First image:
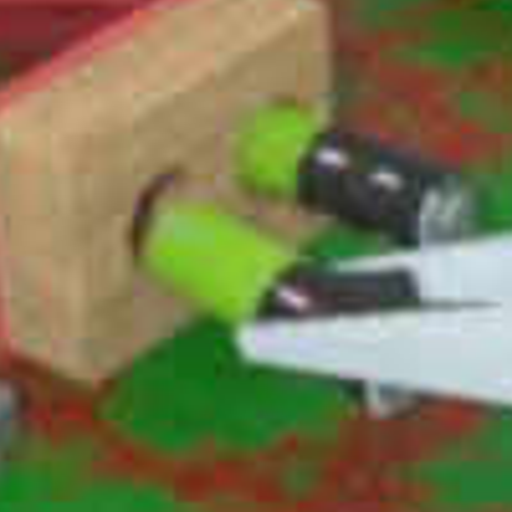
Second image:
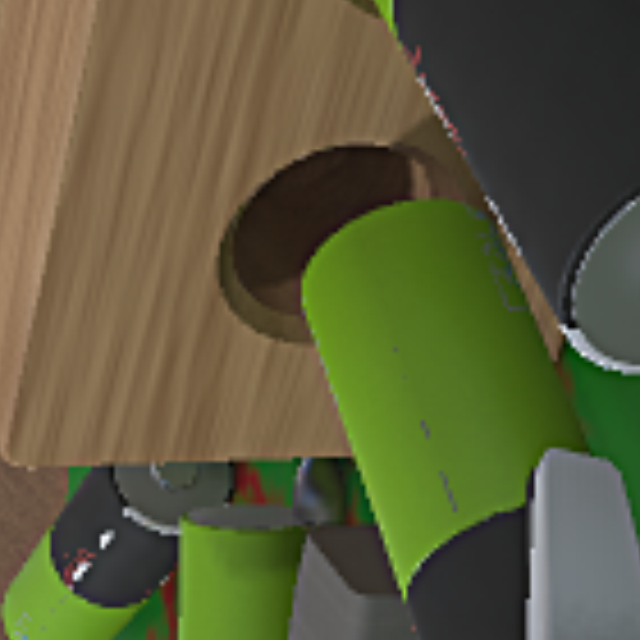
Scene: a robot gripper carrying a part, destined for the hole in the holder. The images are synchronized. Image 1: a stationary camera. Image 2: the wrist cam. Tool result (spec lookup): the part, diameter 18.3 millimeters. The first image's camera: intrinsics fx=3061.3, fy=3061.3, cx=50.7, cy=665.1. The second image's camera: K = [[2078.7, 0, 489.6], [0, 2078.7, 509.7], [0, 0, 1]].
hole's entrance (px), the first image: [166, 221]
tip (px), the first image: [182, 243]
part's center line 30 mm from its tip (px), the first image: [281, 300]
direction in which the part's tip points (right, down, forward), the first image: [-0.62, -0.45, 0.64]
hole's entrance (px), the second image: [343, 246]
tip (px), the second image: [400, 269]
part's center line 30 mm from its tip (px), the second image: [507, 547]
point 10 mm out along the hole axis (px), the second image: [380, 320]
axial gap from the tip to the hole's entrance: 3.5 mm
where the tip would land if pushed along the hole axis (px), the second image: [387, 243]
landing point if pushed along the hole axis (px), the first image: [169, 238]
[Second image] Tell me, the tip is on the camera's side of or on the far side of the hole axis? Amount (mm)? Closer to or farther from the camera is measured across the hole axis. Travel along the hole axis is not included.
far side, 2.1 mm
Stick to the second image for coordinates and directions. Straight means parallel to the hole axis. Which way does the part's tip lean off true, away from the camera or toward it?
Toward
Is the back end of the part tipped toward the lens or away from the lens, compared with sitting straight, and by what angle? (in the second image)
Away from the lens, 7°
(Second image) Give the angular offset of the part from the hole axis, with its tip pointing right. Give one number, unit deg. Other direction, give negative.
5
